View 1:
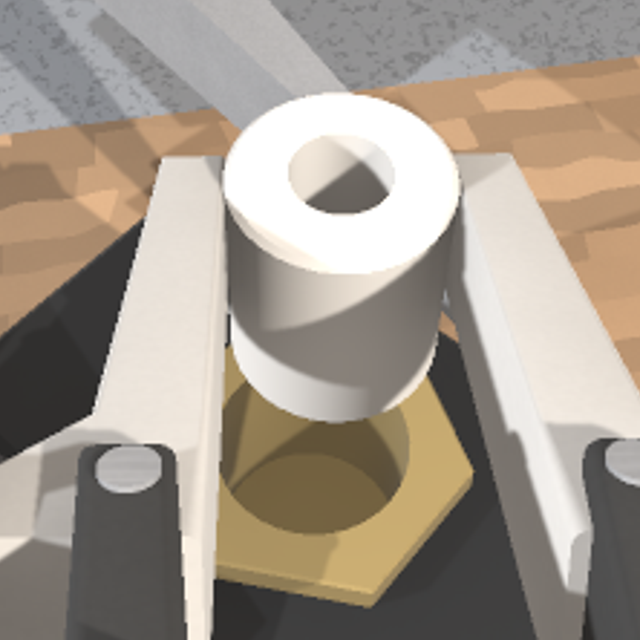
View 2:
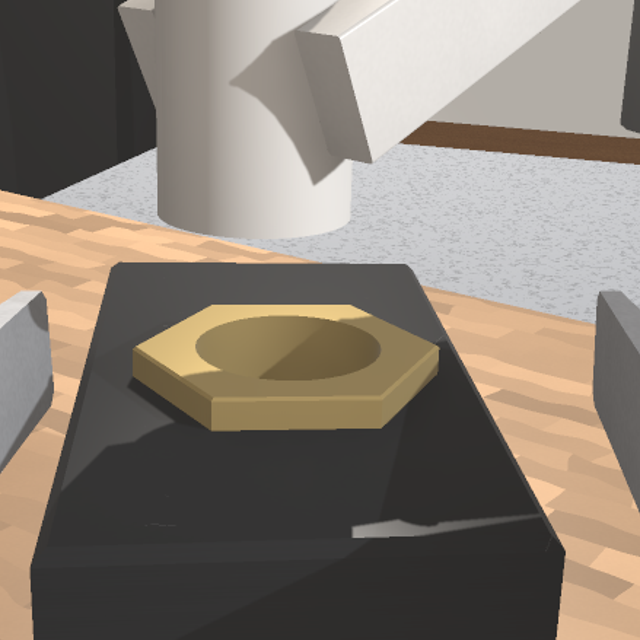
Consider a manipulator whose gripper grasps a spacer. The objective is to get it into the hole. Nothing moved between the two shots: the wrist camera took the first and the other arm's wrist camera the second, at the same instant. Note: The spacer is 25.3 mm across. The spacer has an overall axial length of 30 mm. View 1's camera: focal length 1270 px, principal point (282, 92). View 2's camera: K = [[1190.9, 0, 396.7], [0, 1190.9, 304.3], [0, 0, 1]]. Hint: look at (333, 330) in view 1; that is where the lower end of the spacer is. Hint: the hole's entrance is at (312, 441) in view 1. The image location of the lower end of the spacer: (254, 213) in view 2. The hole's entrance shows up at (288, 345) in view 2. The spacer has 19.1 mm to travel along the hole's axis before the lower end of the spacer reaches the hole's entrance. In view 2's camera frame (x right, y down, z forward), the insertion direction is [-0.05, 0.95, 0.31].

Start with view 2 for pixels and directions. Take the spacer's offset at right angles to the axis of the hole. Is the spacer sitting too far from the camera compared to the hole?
No
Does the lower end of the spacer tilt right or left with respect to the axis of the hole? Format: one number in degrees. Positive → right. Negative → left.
0
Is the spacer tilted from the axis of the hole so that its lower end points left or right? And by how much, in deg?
0 degrees
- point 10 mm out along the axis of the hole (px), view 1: (313, 401)
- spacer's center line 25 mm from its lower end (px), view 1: (340, 200)
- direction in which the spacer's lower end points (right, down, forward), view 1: [0.00, 0.70, 0.72]
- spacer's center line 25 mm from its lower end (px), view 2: (257, 19)
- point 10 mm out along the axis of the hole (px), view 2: (290, 276)
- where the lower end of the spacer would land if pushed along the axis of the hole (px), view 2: (253, 349)
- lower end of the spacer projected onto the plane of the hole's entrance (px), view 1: (329, 410)
